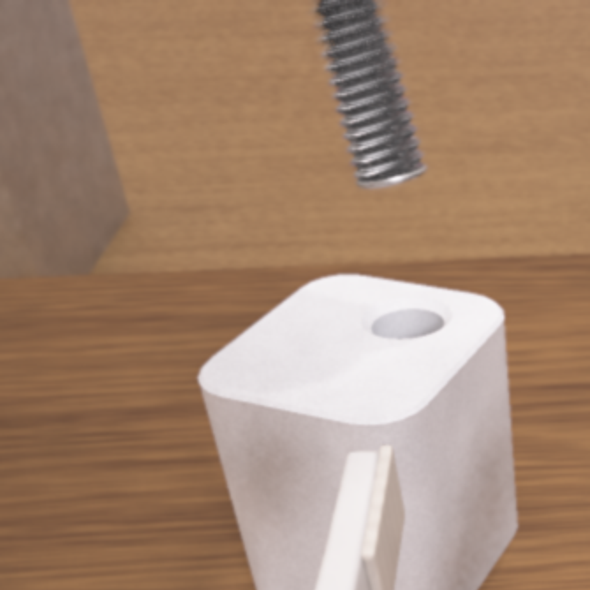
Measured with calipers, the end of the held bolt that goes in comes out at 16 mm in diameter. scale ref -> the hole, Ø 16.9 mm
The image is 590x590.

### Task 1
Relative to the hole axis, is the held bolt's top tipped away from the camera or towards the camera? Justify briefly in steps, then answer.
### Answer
If it were straight, the held bolt would be seen about 70° from end-on
It's seen about 80° from end-on
Its top leans 80 - 70 = 10° away from the camera, so its tip points towards the camera
=> away
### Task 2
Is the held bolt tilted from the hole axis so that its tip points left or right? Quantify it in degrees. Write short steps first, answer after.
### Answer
Tip at [392, 178]
30 mm back along its center line: [352, 26]
If it were straight, that would be at [372, 27]
The difference has a component of 20.8 px left
At about 5.13 px/mm, that's 20.8 / 5.13 = 4.1 mm
Its top leans asin(4.1 / 30) = 8° that way, so its tip points right
=> 8° right
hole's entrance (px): [406, 317]
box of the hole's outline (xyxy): [370, 300, 443, 335]
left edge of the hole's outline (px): [369, 321]
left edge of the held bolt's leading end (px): [359, 186]
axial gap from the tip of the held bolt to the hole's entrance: 31.5 mm
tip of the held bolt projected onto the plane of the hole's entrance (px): [409, 312]
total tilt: 13°
